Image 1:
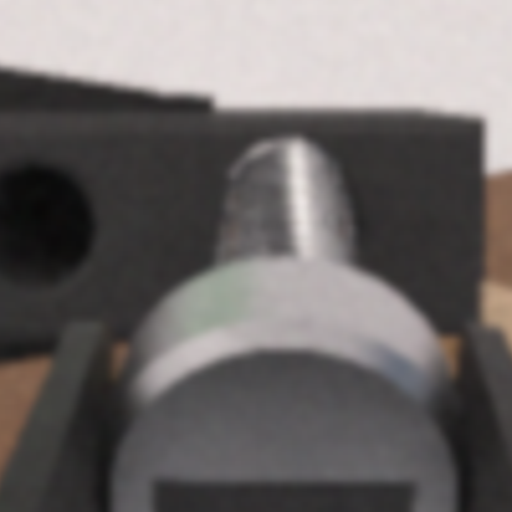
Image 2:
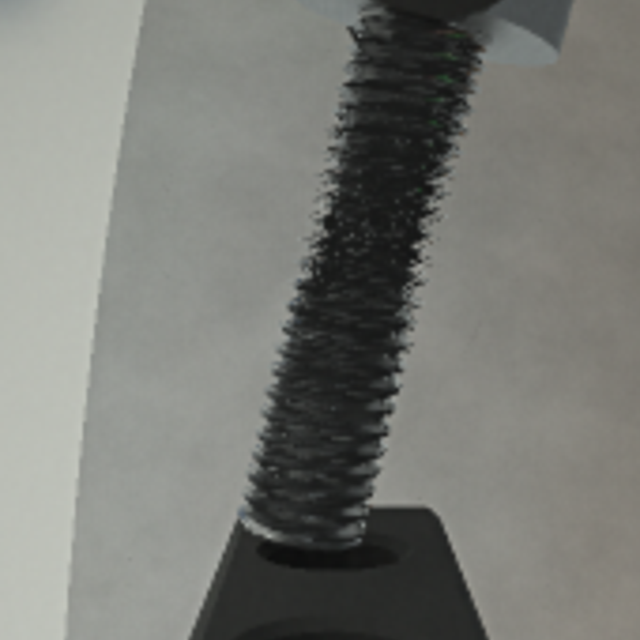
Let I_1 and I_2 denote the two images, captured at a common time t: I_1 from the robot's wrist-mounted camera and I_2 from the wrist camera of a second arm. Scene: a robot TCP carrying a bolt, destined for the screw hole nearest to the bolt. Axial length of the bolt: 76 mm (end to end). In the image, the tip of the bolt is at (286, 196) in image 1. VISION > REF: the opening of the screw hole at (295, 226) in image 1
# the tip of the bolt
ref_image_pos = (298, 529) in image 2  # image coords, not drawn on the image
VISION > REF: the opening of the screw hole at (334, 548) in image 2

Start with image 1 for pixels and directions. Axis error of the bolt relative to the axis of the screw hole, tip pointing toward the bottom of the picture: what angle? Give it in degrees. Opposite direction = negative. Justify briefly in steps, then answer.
Tip at (286, 196)
50 mm back along its center line: (285, 361)
If it were straight, that would be at (318, 241)
The difference has a component of 122.6 px toward the bottom of the picture
At about 10.44 px/mm, that's 122.6 / 10.44 = 11.7 mm
Its rear end leans asin(11.7 / 50) = 14° that way, so its tip points toward the top of the picture
Answer: -14
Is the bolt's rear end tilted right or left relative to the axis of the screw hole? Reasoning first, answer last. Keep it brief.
Tip at (286, 196)
50 mm back along its center line: (285, 361)
If it were straight, that would be at (318, 241)
The difference has a component of 31.2 px left
At about 10.55 px/mm, that's 31.2 / 10.55 = 3.0 mm
Its rear end leans asin(3.0 / 50) = 3° that way, so its tip points right
Answer: left
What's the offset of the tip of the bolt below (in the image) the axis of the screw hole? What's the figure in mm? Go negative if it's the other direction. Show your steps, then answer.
Tip at (286, 196), screw hole at (295, 226)
Gap along the axis ≈ 2.8 mm
Pushed straight in, it lands at (285, 194)
Its miss has a component of 32.3 px toward the top of the picture
Scale that way ≈ 7.57 px/mm
Offset = 32.3 / 7.57 = 4.3 mm
Answer: -4.3
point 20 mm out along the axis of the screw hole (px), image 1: (306, 245)
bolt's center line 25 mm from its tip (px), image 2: (347, 329)
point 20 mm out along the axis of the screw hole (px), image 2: (333, 386)
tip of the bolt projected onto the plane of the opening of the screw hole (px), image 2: (299, 551)
